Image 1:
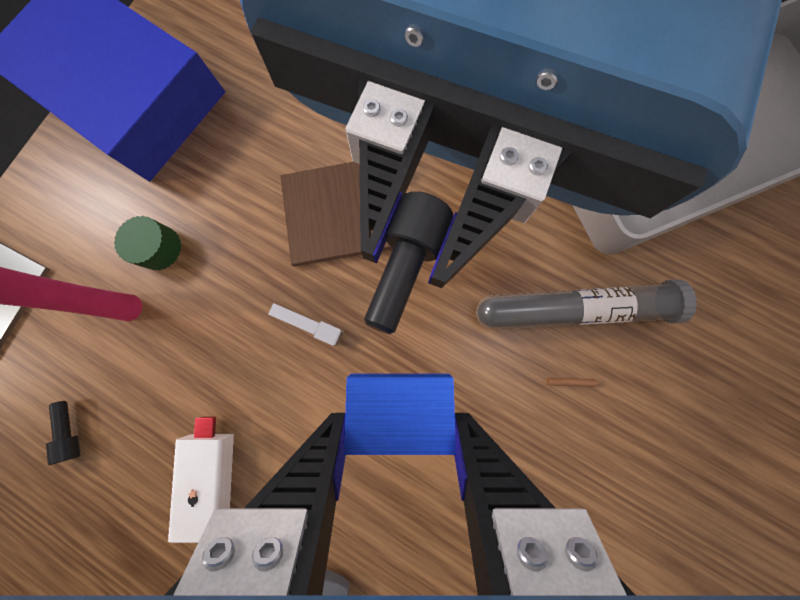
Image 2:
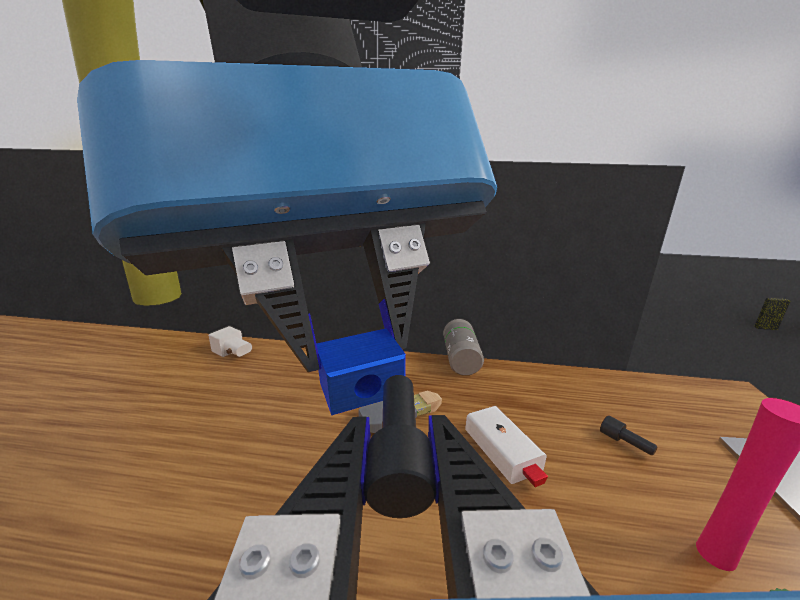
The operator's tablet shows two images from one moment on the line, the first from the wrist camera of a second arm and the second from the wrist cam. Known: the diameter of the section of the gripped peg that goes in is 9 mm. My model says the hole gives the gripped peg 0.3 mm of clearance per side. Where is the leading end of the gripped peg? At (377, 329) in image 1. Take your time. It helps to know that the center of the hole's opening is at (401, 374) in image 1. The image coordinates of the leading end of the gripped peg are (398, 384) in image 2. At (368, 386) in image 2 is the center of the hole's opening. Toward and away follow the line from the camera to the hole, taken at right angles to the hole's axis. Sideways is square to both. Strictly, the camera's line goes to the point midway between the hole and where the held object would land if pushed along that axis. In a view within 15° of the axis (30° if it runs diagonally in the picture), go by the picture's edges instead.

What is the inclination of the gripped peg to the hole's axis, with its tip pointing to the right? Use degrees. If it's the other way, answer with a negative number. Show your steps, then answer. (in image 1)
Tip at (377, 329)
30 mm back along its center line: (418, 229)
If it were straight, that would be at (379, 223)
The difference has a component of 39.5 px to the right
At about 3.57 px/mm, that's 39.5 / 3.57 = 11.1 mm
Its rear end leans asin(11.1 / 30) = 22° that way, so its tip points to the left
=> -22

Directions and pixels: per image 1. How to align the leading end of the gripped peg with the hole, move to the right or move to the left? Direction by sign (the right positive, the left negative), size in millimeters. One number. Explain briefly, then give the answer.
Tip at (377, 329), hole at (401, 374)
Gap along the axis ≈ 11.4 mm
Pushed straight in, it lands at (377, 373)
Its miss has a component of 24.3 px to the left
Scale that way ≈ 3.75 px/mm
Offset = 24.3 / 3.75 = 6.5 mm
=> 6.5

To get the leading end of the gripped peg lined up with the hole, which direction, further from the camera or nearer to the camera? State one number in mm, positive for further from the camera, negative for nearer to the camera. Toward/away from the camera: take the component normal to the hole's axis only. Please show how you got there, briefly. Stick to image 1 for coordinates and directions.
Image 1: tip at (377, 329), hole at (401, 374)
Image 2: tip at (398, 384), hole at (368, 386)
Let g be the gap along the axis, d the offset away from image 1's camera, and s the offset to the right in image 1
s ≈ -6.5 mm
In image 1 it looks 11.5 mm out along the axis: 1.0 g - 0.02 d = 11.5
In image 2 it looks 4.0 mm out along the axis: 0.67 g + 0.71 d - 0.22 s = 4.0
Solving: g = 11.4 mm, d = -7.1 mm
=> 7.1
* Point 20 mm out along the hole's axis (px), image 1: (401, 303)
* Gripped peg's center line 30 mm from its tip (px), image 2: (399, 467)
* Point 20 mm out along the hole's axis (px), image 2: (389, 428)
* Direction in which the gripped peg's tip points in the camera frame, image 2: [-0.02, -0.43, 0.90]
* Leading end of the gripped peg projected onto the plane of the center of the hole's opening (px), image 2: (385, 364)
